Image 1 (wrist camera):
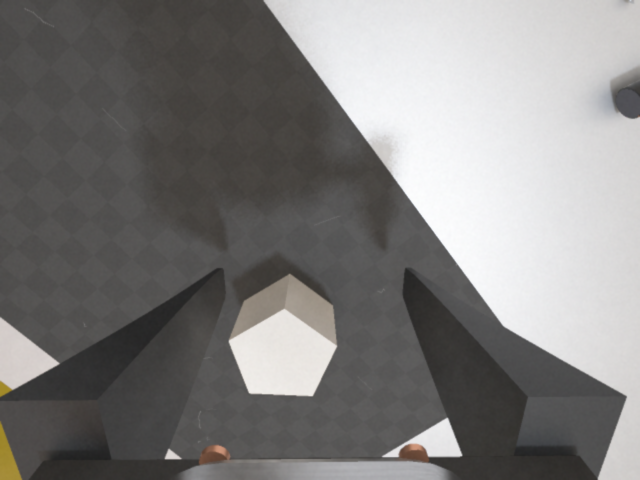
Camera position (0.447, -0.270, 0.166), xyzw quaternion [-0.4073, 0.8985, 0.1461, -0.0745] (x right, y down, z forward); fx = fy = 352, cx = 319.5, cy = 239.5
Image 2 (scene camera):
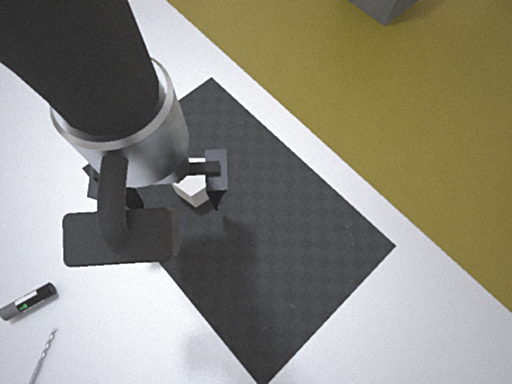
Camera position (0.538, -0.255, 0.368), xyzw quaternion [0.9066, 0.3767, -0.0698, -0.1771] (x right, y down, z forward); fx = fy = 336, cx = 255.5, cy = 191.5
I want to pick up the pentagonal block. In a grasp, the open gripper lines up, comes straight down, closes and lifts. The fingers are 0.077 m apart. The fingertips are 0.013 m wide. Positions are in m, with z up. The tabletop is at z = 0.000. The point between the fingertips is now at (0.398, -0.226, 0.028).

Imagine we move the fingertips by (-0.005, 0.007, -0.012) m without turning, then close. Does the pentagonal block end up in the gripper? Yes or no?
No

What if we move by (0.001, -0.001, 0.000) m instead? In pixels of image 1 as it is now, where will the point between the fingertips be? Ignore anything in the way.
(314, 277)

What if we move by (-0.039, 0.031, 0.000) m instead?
(318, 376)

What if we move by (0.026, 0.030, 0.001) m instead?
(222, 283)

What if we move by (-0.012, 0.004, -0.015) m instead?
(324, 289)
